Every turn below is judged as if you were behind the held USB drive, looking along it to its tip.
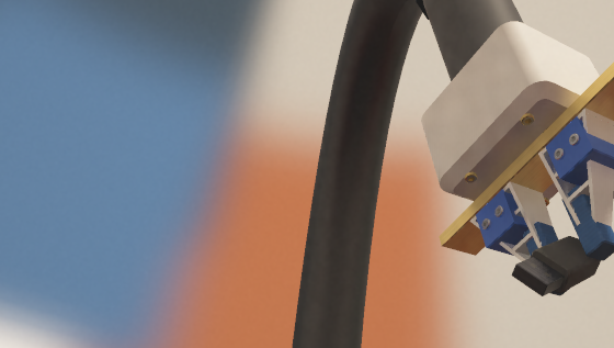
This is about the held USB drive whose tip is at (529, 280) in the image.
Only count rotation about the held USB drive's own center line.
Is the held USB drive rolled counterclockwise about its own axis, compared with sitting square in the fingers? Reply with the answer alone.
no
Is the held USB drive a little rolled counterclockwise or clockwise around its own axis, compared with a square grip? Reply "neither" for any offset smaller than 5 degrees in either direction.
clockwise
